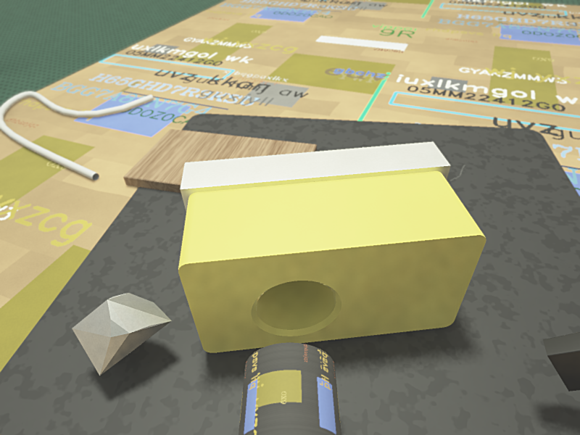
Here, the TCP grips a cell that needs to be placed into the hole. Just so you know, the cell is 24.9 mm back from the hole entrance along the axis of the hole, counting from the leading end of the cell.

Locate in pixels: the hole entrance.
[296, 310]
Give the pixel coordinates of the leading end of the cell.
[289, 368]
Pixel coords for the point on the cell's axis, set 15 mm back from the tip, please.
[289, 408]
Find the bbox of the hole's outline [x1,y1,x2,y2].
[256, 283, 336, 333]
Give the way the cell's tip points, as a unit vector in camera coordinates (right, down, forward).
[0.00, -0.62, 0.79]
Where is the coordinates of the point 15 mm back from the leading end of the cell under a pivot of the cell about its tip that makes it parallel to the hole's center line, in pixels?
[294, 409]
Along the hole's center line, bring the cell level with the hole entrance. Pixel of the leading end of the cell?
[283, 312]
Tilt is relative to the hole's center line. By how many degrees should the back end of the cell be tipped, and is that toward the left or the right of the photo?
6°, toward the right.
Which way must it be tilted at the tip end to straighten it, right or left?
left
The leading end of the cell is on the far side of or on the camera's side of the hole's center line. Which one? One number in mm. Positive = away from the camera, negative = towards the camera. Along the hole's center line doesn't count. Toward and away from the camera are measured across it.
0.3
